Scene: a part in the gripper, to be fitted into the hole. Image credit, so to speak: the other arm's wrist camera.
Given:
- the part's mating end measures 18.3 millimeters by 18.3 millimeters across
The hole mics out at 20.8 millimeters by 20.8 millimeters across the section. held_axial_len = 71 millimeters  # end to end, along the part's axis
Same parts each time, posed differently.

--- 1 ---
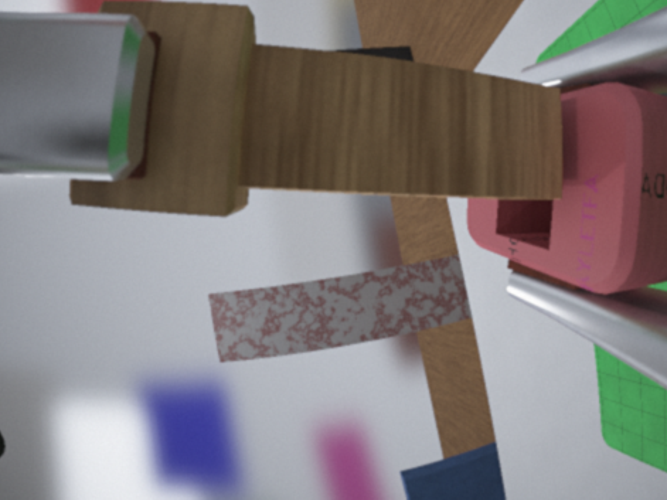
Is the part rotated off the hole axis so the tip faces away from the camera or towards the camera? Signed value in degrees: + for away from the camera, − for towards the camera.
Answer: 3

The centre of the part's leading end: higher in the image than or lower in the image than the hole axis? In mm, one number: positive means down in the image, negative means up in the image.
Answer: -8.2

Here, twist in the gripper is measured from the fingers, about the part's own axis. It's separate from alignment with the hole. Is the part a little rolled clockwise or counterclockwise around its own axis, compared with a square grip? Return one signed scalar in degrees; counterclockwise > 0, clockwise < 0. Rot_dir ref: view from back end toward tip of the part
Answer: 4

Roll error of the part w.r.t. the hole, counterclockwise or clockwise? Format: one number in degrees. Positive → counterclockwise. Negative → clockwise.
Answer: 4
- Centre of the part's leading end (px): [533, 148]

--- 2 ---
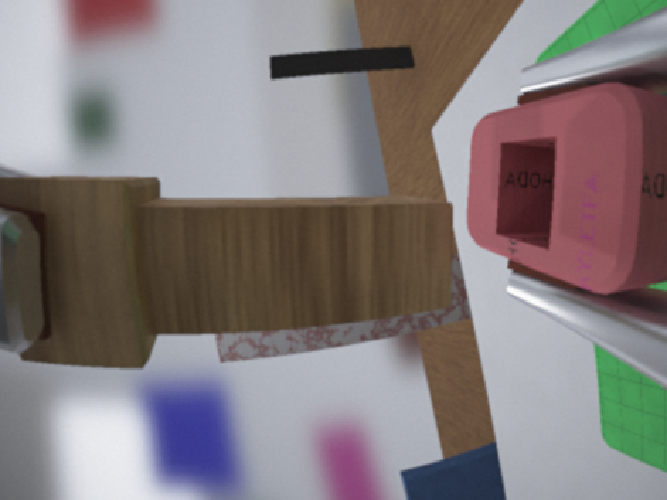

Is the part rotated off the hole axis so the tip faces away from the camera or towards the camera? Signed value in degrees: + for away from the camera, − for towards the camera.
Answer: 9

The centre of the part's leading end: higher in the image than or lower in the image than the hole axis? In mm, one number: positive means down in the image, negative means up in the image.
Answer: 11.2

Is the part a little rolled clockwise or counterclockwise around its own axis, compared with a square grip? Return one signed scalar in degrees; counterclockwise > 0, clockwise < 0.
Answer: 0

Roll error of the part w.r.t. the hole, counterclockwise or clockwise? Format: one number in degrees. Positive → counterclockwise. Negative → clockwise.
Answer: 1
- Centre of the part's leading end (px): [429, 246]

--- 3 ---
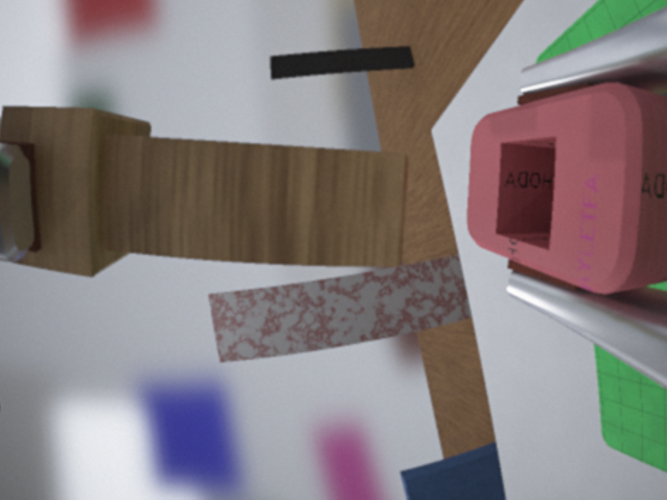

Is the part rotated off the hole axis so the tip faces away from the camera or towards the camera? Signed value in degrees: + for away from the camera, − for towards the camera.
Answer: 0

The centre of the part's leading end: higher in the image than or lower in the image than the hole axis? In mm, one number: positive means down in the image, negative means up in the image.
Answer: 3.5

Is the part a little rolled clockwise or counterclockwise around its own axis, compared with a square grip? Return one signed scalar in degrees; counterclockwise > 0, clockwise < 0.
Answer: 6

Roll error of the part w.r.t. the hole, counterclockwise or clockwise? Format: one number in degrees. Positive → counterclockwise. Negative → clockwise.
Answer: -2
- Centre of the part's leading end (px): [392, 204]

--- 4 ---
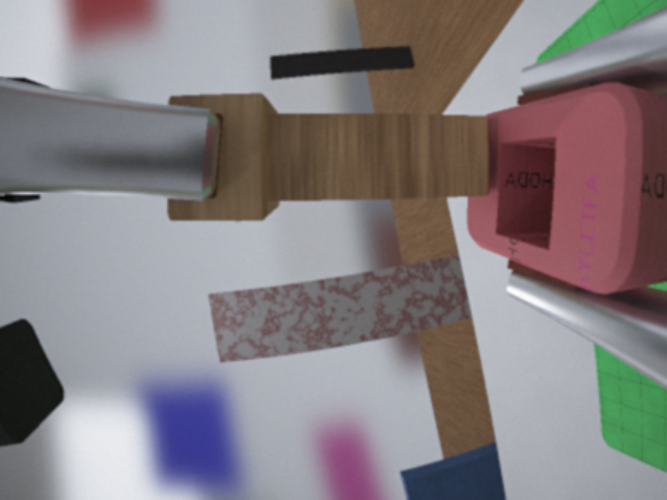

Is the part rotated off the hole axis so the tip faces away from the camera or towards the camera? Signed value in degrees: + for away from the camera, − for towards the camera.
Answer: -4

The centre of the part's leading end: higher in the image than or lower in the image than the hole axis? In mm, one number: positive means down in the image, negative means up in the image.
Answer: -6.9

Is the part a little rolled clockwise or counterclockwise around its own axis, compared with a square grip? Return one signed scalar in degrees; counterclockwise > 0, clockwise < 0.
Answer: 0

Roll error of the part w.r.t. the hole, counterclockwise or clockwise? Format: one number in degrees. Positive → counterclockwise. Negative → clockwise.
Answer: 0
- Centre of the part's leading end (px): [476, 156]

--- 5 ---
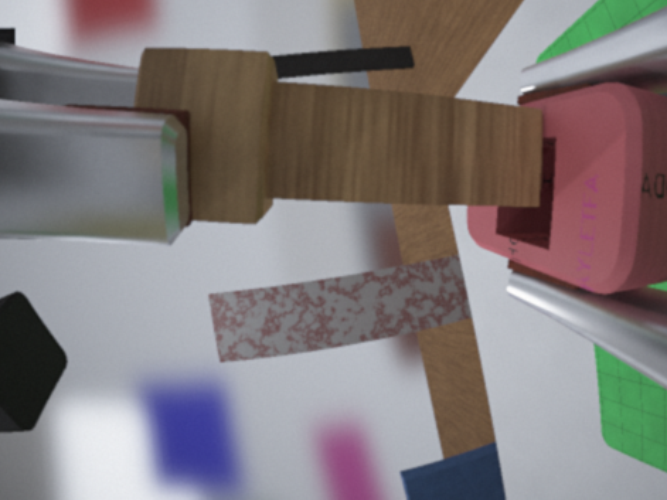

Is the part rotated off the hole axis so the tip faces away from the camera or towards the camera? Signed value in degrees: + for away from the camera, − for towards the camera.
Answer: -1

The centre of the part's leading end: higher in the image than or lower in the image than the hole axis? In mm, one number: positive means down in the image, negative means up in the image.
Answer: -6.4

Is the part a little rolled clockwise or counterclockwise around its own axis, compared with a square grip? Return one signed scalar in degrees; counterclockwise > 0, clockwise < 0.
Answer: 20

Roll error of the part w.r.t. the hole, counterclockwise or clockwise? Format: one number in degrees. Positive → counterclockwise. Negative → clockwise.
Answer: 1
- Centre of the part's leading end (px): [519, 159]

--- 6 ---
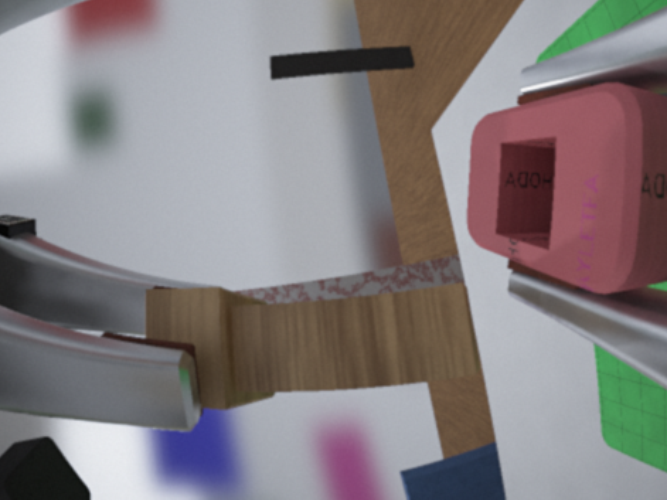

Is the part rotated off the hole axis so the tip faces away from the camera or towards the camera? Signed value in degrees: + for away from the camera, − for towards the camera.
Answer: -18

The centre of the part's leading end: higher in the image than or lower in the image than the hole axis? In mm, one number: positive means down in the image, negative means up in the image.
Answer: 28.4

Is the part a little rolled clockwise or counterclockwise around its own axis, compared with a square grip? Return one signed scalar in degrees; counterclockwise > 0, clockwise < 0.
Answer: 27

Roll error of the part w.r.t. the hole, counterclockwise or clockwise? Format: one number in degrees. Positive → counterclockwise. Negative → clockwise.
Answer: 26
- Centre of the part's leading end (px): [469, 328]

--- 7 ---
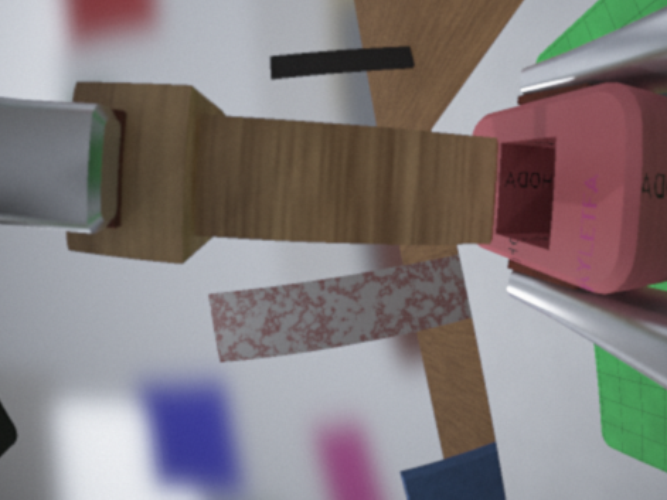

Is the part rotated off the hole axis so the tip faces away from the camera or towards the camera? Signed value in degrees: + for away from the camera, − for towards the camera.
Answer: 0

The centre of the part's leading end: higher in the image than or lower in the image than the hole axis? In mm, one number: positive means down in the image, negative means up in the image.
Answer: 0.0

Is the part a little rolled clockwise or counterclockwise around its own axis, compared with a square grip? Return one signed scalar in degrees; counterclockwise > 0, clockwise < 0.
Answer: 0

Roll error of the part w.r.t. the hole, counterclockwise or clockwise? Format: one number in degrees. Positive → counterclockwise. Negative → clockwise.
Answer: 0
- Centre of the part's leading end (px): [475, 188]
